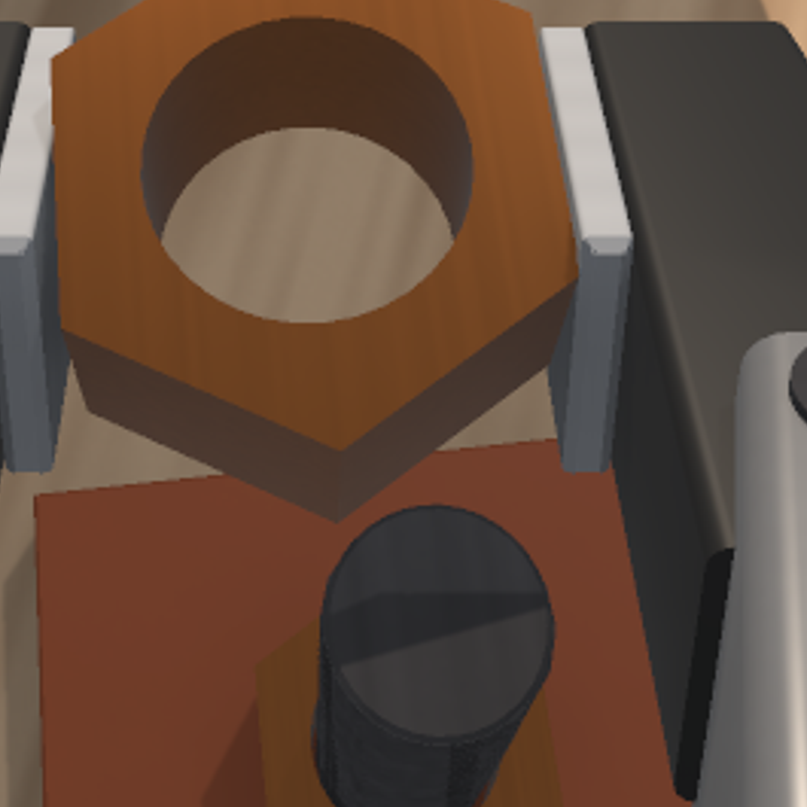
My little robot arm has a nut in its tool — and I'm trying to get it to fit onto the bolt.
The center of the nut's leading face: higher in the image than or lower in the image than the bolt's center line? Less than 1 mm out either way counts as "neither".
higher
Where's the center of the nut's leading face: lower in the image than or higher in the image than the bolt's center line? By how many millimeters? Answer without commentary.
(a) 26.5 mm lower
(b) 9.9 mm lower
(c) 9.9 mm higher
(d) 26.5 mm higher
c
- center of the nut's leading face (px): [307, 262]
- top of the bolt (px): [438, 619]
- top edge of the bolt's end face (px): [434, 502]
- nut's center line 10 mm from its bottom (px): [307, 164]
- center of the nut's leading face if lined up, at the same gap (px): [471, 498]
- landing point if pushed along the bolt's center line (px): [307, 422]
